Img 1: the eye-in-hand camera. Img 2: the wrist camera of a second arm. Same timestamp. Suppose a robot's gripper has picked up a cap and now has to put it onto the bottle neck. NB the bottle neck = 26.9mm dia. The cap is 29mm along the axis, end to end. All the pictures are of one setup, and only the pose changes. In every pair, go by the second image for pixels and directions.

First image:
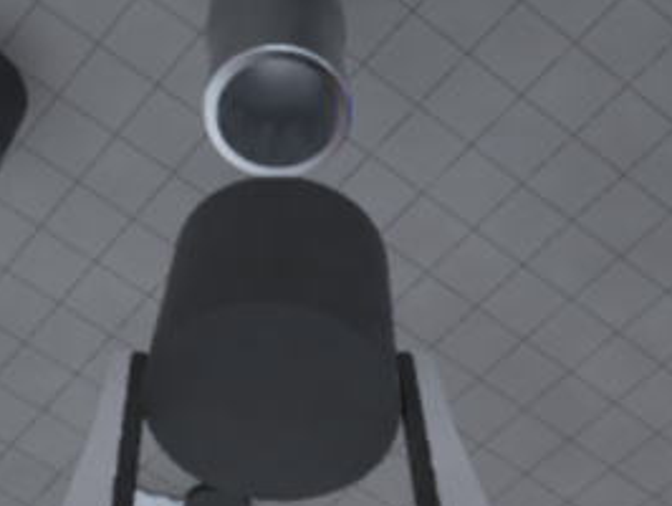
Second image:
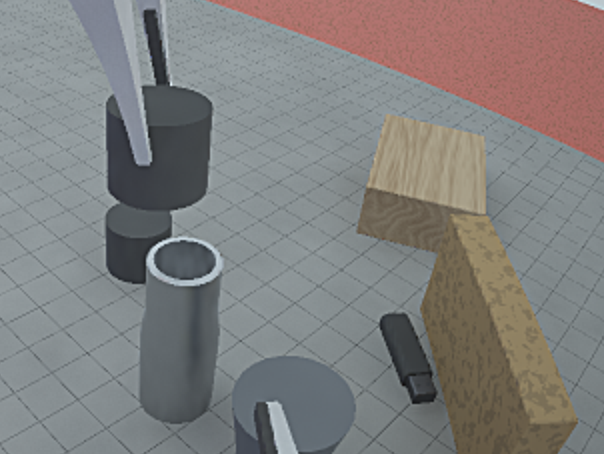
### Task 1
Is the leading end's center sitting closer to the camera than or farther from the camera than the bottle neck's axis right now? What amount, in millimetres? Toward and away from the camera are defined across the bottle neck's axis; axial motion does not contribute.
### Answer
Farther, 1.0 mm

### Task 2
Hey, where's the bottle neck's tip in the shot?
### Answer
x=184, y=259

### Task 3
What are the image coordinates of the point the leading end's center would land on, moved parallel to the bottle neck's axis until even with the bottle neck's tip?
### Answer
x=155, y=256

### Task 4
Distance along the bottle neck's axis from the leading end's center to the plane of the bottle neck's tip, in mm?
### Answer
29.5 mm

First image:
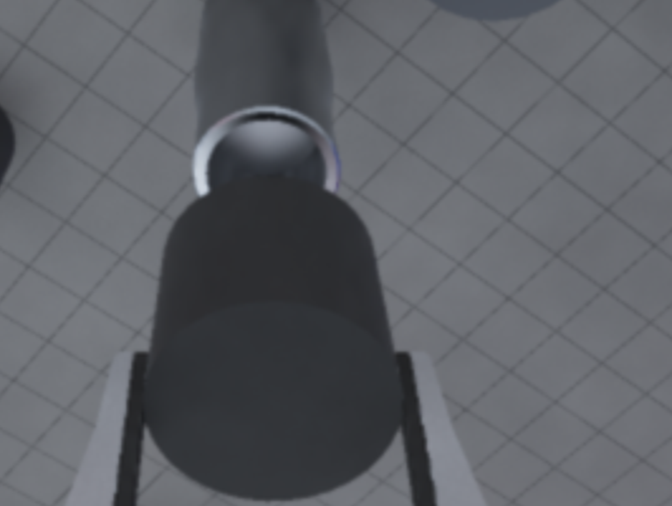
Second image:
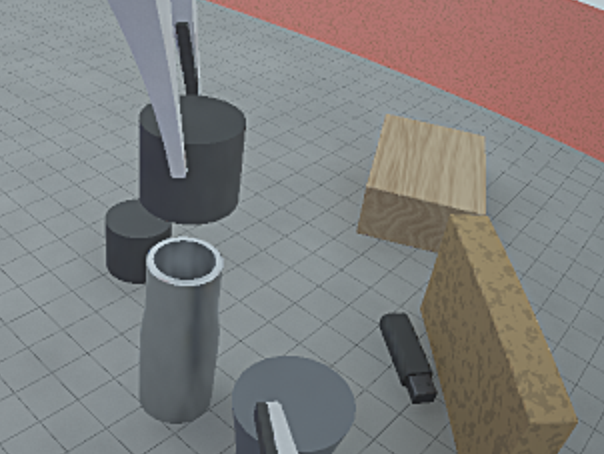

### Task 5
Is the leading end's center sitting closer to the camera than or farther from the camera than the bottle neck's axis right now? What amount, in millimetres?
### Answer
0.0 mm

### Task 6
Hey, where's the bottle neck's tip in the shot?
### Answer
x=184, y=259

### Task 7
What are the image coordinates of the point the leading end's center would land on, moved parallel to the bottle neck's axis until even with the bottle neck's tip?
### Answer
x=184, y=259

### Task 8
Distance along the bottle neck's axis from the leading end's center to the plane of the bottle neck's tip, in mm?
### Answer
26.5 mm

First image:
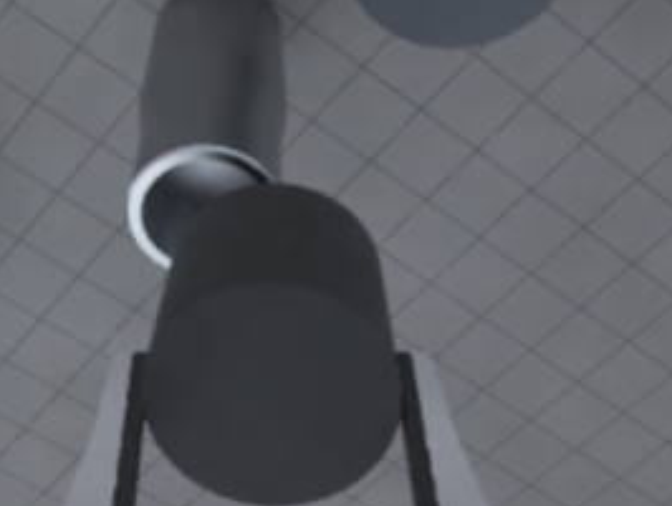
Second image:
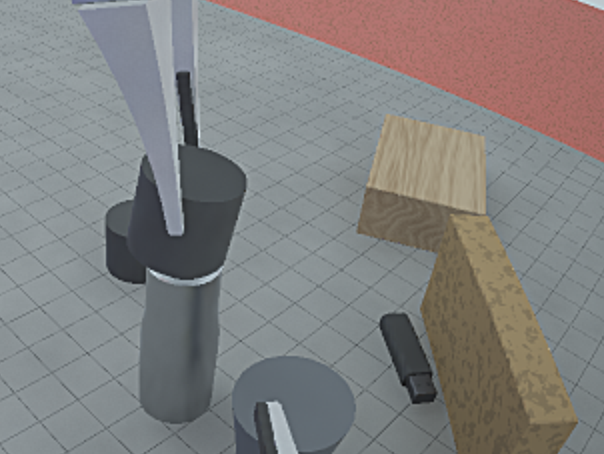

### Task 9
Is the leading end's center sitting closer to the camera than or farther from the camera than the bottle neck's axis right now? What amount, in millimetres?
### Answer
Closer, 11.2 mm

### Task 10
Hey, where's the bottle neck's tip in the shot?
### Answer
x=184, y=259

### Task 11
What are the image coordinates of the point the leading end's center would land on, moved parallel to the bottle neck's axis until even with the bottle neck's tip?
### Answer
x=174, y=279

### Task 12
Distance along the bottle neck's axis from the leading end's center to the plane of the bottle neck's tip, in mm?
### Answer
14.1 mm

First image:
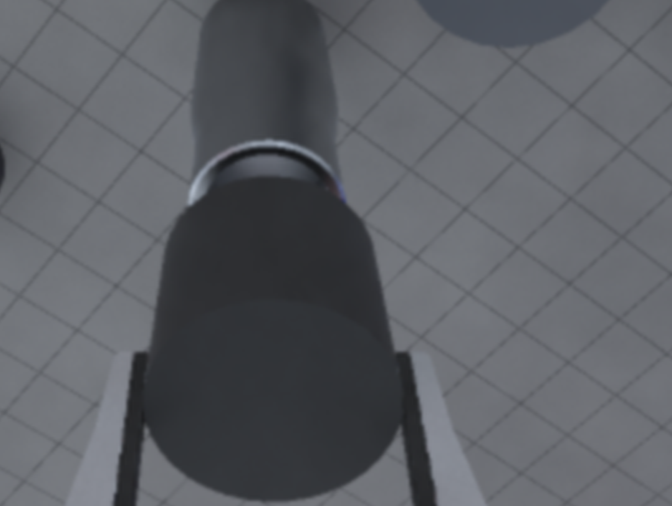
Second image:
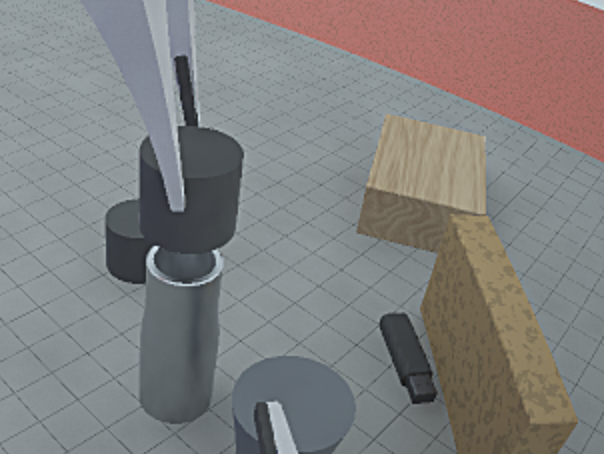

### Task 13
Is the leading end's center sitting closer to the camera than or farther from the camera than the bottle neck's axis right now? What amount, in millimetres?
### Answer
Closer, 0.1 mm

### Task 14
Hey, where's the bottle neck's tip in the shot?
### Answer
x=184, y=259

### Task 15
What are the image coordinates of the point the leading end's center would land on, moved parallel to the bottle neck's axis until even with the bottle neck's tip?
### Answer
x=184, y=259

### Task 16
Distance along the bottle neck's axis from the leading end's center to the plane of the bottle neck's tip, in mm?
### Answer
15.1 mm
